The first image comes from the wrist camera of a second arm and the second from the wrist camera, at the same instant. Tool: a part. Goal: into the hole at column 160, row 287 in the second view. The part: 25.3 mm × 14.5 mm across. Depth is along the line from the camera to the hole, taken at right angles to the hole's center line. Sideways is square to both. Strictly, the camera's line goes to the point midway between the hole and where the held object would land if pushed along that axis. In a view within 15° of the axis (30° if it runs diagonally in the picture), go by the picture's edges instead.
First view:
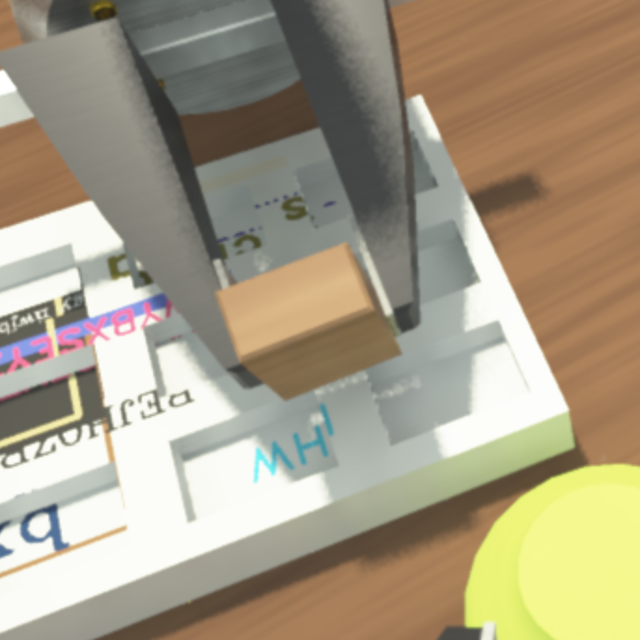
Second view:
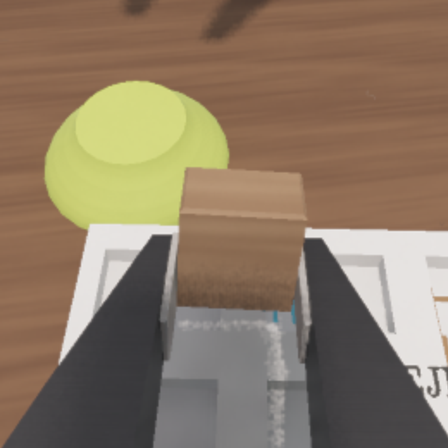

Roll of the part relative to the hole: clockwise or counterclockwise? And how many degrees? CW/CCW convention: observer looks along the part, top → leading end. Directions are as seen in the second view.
0.1° counterclockwise
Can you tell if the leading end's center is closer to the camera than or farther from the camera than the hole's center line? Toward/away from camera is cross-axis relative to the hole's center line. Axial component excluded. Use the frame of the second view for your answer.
closer
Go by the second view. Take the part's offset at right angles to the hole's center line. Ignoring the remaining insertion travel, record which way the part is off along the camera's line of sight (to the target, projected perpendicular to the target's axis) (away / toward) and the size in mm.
Toward, 9.7 mm
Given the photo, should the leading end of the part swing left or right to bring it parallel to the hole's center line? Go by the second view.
right
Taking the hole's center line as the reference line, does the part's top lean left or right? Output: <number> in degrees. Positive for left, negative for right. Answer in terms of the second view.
-5.5
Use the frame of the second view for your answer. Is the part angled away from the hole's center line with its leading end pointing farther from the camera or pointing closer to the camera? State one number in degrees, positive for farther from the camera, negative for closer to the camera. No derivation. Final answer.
-15.2
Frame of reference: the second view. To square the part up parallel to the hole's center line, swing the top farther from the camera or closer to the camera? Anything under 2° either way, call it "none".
closer
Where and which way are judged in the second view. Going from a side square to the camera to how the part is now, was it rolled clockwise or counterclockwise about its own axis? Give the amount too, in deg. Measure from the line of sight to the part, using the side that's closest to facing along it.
3.7° counterclockwise
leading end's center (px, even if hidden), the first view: (333, 347)
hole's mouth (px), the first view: (446, 380)
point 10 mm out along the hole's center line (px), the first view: (437, 355)
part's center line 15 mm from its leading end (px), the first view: (313, 324)
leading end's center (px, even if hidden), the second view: (234, 285)
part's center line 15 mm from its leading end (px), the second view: (239, 238)
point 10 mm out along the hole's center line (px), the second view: (156, 269)
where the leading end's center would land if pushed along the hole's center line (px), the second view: (233, 314)
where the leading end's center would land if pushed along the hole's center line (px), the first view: (354, 388)
